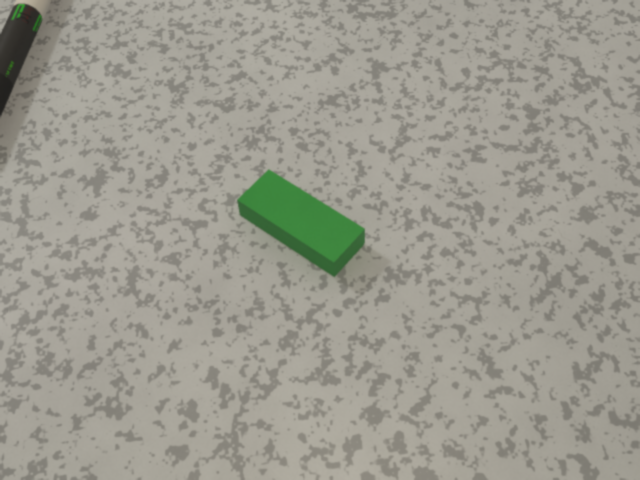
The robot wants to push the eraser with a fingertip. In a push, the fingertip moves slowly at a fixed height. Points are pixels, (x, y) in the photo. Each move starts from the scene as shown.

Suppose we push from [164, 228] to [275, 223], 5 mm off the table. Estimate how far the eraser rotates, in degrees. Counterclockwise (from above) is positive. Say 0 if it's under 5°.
-18

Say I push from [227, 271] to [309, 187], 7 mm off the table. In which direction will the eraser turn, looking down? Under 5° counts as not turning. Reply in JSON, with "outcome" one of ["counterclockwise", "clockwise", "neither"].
{"outcome": "clockwise"}

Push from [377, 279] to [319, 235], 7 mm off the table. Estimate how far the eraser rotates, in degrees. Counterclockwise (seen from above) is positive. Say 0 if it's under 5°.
0

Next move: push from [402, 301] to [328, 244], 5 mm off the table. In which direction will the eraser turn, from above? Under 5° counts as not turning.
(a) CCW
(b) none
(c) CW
b

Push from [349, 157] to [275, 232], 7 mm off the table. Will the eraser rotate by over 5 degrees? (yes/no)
yes

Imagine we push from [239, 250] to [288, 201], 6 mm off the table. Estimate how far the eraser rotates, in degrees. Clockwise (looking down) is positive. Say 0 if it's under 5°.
41

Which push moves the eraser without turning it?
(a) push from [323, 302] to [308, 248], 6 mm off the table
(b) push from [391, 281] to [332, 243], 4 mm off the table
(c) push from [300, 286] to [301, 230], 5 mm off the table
(b)

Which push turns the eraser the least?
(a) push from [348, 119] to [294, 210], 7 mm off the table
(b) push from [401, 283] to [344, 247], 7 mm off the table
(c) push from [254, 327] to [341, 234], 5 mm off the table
(b)

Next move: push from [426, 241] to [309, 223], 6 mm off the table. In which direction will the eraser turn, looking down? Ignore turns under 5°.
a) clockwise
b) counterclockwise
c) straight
a

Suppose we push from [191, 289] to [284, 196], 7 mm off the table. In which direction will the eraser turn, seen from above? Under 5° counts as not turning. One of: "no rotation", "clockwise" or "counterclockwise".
clockwise
